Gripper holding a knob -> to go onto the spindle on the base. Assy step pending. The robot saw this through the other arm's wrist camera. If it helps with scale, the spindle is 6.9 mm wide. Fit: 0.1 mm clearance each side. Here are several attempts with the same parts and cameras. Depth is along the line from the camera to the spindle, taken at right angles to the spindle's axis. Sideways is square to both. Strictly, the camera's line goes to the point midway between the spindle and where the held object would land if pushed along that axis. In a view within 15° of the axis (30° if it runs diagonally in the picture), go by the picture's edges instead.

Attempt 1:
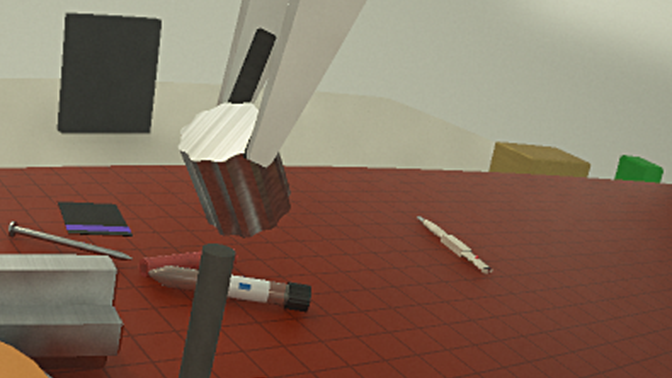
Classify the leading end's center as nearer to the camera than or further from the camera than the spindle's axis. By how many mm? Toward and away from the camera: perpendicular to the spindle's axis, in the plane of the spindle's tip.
Nearer, 1.5 mm

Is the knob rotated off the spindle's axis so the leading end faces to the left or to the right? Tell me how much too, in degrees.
Right, 22°

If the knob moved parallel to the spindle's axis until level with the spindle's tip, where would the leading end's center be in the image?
x=239, y=256

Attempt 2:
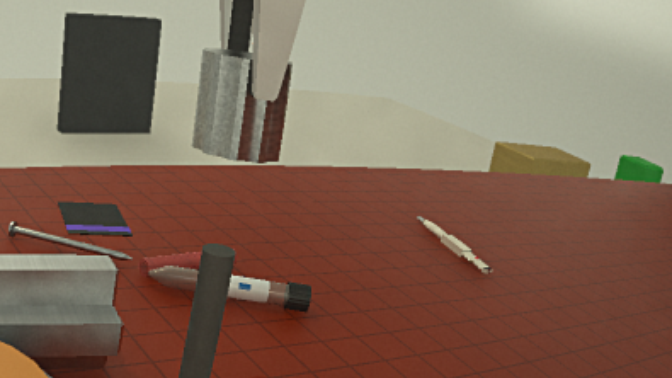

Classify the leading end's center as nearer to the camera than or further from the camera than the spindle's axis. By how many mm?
Nearer, 0.1 mm

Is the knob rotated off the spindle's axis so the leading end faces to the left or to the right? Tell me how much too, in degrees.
Right, 1°

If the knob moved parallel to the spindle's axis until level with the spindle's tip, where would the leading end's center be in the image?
x=219, y=250

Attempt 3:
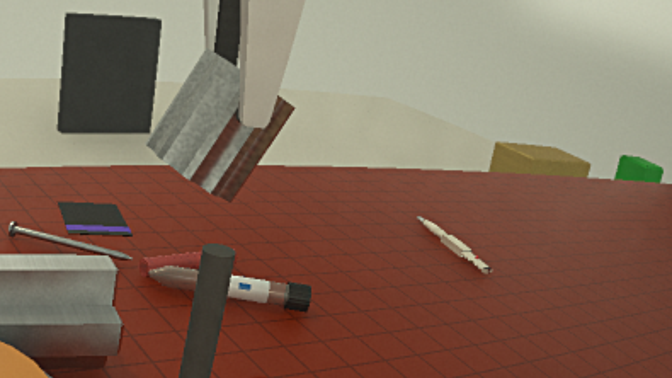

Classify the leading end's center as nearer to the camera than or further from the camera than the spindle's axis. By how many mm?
Nearer, 23.2 mm

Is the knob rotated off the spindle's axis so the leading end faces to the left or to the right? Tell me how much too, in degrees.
Left, 25°

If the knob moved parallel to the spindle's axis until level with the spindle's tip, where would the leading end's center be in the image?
x=171, y=289

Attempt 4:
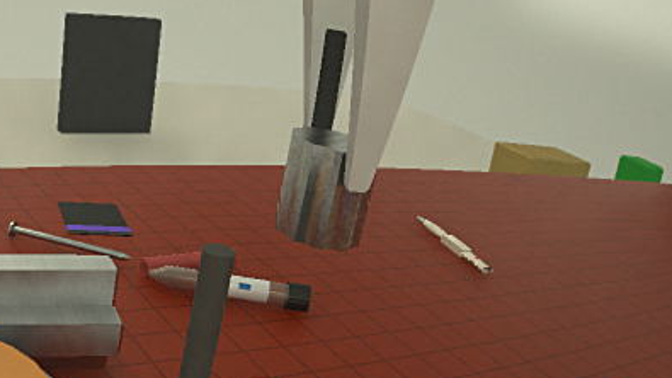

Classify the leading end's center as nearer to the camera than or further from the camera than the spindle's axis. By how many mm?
Nearer, 1.4 mm

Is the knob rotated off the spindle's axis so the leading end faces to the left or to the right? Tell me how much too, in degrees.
Left, 1°

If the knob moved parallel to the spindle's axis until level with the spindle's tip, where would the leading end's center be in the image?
x=307, y=272

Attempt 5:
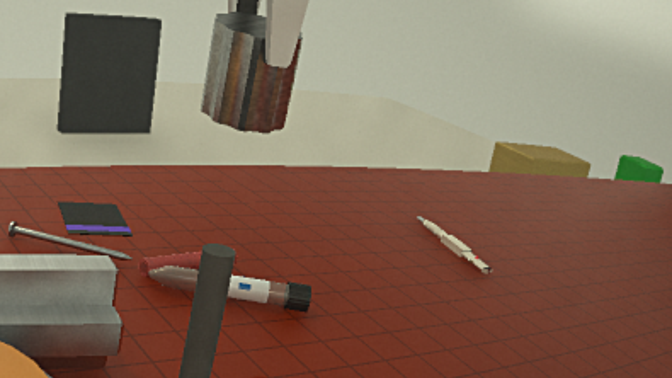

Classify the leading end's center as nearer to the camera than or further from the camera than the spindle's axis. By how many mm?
Further, 6.8 mm

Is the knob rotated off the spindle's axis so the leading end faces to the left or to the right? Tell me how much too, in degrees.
Left, 3°

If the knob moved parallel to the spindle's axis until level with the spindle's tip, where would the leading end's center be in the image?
x=222, y=239

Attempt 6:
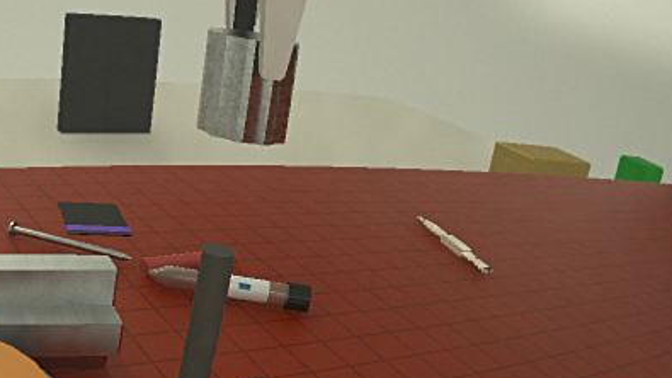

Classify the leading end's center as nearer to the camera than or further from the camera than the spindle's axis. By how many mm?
Nearer, 1.3 mm

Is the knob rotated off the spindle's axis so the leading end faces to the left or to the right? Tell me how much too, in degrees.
0°

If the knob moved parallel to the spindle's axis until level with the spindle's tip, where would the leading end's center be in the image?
x=221, y=252

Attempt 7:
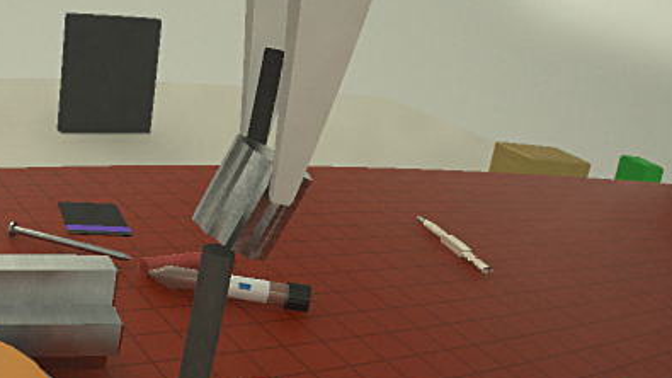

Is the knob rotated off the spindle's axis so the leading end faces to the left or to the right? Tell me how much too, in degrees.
Left, 19°

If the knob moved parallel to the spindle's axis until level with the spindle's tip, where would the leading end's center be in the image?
x=226, y=250
